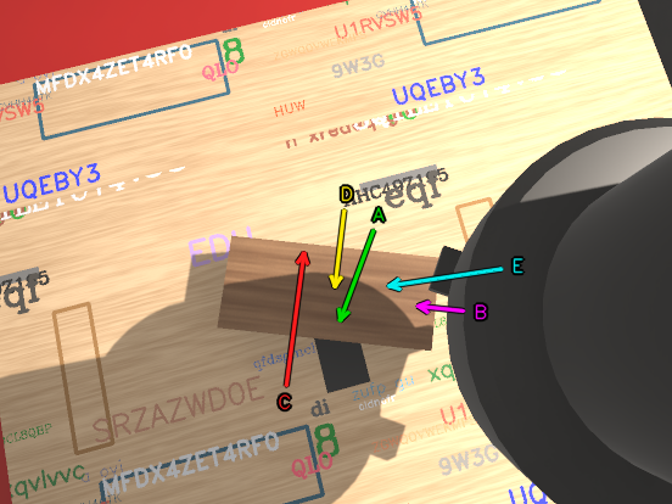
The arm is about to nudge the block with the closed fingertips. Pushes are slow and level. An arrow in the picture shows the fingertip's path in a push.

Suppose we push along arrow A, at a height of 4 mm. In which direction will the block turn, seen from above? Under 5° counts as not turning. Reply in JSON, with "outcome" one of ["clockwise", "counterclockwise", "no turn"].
{"outcome": "clockwise"}
